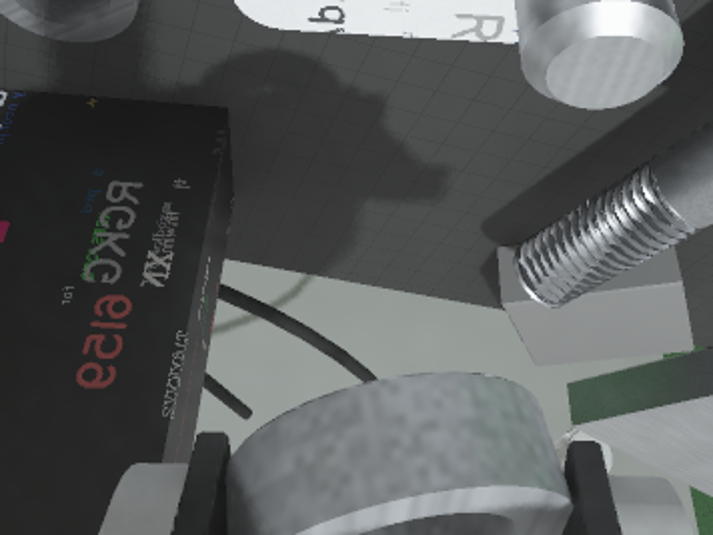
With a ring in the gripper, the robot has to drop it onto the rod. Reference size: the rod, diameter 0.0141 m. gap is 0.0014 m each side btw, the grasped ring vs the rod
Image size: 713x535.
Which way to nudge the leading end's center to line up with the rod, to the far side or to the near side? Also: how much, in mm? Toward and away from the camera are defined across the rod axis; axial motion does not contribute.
Near side, 12.5 mm
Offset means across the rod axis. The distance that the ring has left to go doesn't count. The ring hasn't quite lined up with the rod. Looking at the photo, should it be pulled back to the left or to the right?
It should be pulled back to the right.
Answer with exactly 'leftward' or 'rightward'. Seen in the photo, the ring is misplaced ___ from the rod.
leftward
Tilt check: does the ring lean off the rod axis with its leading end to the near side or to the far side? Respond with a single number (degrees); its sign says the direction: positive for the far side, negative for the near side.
3
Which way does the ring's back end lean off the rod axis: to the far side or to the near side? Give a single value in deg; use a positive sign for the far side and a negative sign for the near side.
-3
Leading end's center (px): [386, 447]
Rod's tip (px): [604, 73]
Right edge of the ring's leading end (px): [540, 408]
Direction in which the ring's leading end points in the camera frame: [-0.19, -0.68, 0.71]
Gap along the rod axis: 26.9 mm
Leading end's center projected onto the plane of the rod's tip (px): [392, 166]
